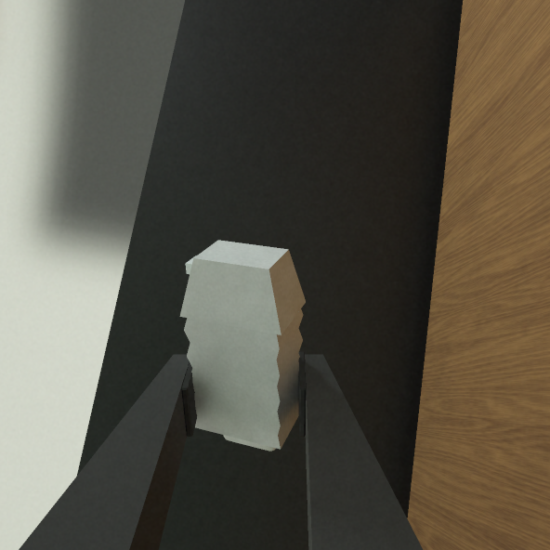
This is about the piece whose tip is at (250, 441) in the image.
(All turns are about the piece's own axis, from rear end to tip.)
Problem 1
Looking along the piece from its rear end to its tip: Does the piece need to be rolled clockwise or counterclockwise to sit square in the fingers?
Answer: counterclockwise
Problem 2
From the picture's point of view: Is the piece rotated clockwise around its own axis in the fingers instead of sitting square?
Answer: yes
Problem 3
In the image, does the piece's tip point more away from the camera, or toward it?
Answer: away
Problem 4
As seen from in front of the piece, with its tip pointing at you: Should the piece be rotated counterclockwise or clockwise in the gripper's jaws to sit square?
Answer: clockwise
